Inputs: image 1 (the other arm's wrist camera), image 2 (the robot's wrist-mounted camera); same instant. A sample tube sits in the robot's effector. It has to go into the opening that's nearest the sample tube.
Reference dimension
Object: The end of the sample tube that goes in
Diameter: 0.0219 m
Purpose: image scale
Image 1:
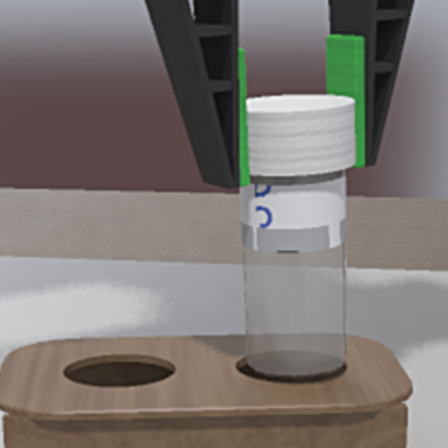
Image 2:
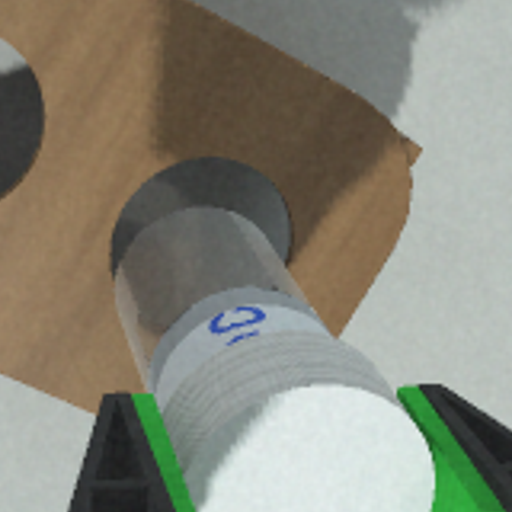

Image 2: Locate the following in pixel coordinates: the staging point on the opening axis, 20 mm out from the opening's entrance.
[245, 308]

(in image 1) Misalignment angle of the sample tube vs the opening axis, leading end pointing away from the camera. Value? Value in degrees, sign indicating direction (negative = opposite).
2

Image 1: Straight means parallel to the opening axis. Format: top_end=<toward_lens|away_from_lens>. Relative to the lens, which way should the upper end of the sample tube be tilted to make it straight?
top_end=away_from_lens

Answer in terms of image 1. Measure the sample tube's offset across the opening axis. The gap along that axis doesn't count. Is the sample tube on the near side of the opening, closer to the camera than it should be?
Yes

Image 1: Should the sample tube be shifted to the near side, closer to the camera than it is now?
No

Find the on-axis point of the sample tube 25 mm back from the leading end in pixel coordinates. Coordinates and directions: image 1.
[294, 252]

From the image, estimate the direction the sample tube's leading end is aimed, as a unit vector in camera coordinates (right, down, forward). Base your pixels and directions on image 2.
[-0.05, -0.39, 0.92]

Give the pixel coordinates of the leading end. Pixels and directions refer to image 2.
[195, 282]

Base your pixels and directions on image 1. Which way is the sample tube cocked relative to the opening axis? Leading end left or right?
right

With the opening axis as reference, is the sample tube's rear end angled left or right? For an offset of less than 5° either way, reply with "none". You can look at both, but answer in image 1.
none

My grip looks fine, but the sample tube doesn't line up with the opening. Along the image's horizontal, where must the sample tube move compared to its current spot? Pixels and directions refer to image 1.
To the left of it.

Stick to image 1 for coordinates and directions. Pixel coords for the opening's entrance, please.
[291, 366]

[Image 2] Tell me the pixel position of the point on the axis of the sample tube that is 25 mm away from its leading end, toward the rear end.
[237, 366]

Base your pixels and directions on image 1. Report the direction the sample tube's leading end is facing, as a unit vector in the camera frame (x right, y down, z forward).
[0.05, 0.94, 0.35]

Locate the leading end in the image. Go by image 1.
[297, 363]

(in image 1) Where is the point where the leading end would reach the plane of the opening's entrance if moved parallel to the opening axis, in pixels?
[297, 371]

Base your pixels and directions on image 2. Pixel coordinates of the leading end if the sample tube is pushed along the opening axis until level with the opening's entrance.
[192, 277]

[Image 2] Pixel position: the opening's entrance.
[203, 248]

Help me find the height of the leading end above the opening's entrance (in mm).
2

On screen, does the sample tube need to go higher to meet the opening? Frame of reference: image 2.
Yes

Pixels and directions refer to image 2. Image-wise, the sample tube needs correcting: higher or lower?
Higher
